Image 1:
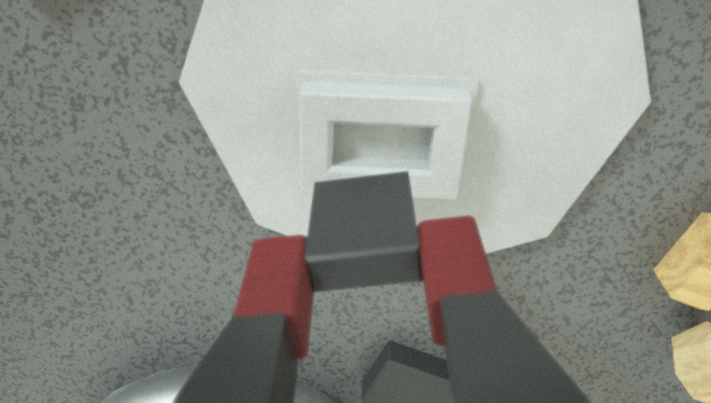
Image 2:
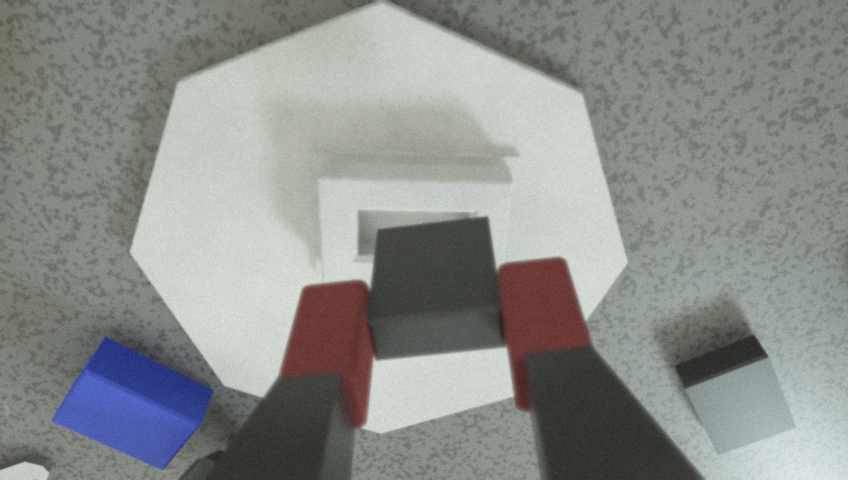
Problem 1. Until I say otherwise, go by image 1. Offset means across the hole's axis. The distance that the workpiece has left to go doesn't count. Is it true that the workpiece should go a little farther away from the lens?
No
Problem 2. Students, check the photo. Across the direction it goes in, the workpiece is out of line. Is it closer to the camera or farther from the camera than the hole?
Farther
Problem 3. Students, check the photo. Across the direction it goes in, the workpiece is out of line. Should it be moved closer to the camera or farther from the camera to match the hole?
Closer
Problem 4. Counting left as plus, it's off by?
3.9 mm
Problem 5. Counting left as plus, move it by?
-3.9 mm
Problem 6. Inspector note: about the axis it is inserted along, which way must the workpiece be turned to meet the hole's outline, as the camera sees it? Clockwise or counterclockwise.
clockwise
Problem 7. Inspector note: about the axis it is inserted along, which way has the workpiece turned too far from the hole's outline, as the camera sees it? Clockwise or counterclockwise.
counterclockwise
